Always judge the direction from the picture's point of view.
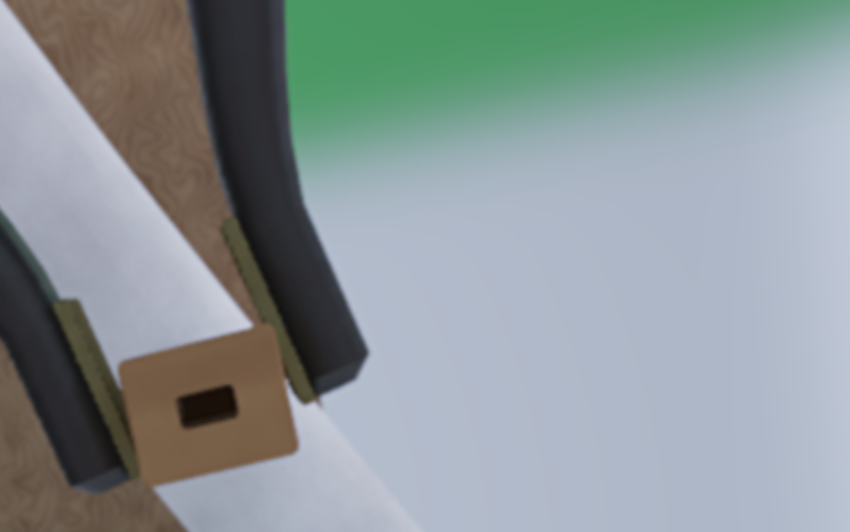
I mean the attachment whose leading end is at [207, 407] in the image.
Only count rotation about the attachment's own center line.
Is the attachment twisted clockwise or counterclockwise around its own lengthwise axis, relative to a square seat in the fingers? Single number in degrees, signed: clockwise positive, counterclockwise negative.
11
